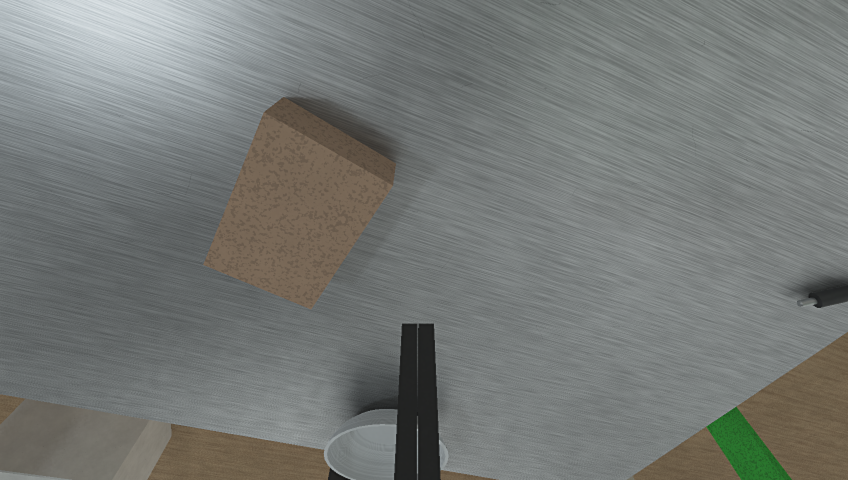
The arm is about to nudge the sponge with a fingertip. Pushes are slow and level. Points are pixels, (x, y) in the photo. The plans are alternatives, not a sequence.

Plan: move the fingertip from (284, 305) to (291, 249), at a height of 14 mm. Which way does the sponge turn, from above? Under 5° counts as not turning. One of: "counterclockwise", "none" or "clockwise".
none

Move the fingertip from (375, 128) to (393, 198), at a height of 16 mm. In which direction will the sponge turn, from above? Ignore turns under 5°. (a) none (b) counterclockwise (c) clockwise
c

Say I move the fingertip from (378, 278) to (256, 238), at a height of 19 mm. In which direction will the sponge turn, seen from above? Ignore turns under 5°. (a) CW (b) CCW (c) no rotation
a

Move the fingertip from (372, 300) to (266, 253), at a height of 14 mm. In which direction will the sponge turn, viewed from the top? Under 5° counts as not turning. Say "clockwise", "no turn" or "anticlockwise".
clockwise

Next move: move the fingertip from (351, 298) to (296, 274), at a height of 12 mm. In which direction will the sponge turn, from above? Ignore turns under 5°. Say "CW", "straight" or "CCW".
CW

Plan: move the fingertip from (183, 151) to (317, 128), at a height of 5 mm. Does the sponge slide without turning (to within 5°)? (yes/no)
no
